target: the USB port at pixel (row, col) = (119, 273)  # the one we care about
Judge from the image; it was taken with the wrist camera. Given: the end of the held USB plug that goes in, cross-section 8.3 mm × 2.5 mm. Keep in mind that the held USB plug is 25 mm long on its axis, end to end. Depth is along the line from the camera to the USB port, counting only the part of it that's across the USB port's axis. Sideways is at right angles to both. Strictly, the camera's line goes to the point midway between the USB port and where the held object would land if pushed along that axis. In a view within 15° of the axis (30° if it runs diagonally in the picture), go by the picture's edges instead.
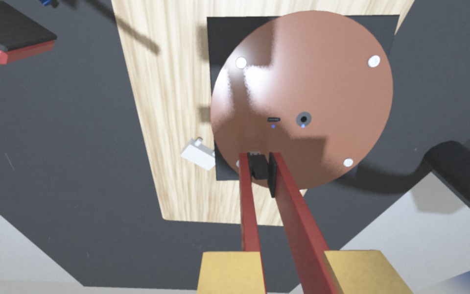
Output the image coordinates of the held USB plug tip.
[254, 152]
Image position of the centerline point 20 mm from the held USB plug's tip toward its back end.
[260, 171]
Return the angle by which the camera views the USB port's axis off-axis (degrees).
19°
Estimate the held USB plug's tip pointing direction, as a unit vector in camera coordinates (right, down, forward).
[-0.08, -0.52, 0.85]
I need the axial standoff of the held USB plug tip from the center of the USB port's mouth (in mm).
3.9 mm
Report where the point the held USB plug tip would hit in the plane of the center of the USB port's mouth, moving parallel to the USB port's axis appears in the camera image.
[254, 150]
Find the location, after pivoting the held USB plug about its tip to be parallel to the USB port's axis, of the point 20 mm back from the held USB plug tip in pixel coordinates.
[258, 167]
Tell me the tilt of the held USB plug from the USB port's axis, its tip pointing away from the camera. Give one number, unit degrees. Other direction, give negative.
-9
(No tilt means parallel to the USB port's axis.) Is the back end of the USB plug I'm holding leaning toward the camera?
No.
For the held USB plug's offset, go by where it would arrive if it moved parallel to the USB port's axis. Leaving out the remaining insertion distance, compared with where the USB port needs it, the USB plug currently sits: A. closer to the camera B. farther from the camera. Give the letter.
B
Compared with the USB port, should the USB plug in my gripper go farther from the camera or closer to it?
It should go closer to the camera.
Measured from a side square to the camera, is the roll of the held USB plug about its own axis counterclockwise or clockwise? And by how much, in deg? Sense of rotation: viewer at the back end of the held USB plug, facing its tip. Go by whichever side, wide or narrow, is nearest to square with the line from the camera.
Clockwise, 16°
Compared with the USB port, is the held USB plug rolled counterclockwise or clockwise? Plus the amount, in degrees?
Counterclockwise, 1°
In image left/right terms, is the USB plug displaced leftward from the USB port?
Yes
